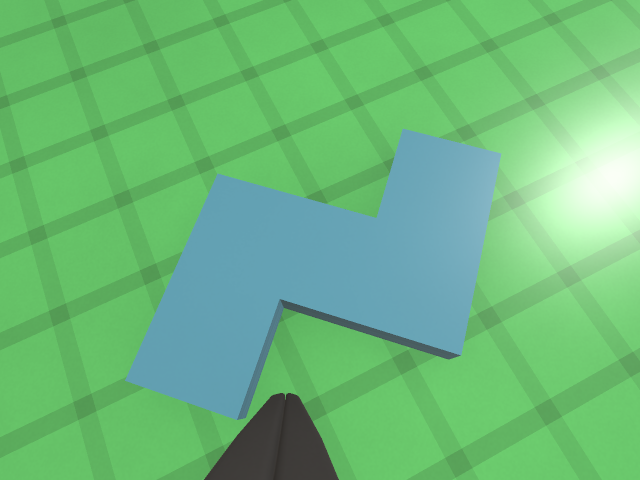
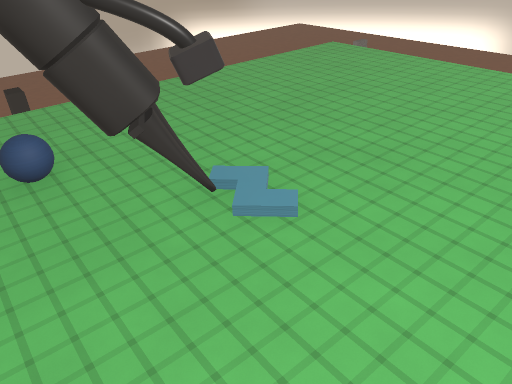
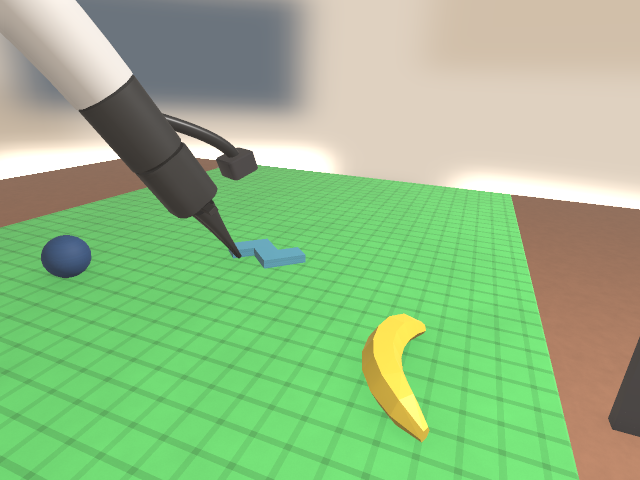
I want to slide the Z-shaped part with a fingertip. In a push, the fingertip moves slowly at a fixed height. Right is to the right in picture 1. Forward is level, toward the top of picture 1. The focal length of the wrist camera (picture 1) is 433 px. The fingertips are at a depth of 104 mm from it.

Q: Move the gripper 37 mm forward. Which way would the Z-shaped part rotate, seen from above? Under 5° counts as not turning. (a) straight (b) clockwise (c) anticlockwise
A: b
